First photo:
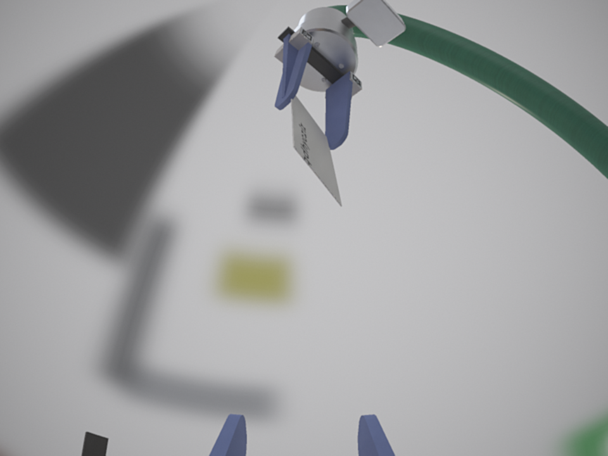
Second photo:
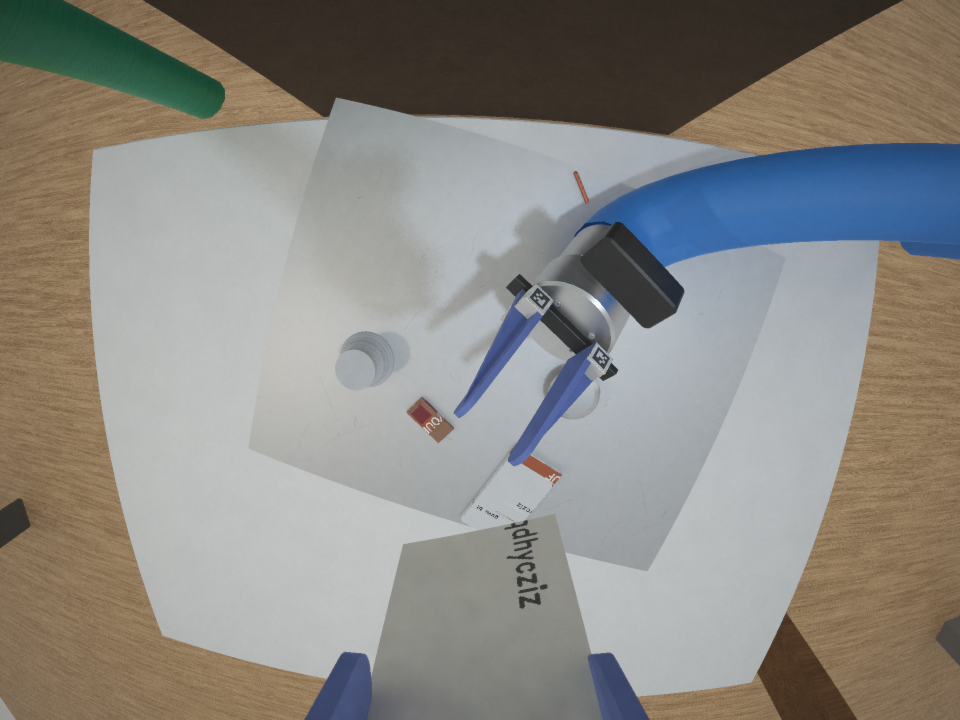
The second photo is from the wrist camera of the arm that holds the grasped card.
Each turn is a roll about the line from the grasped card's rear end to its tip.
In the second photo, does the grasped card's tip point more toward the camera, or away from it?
away

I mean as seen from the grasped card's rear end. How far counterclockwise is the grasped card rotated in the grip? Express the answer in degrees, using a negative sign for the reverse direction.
14
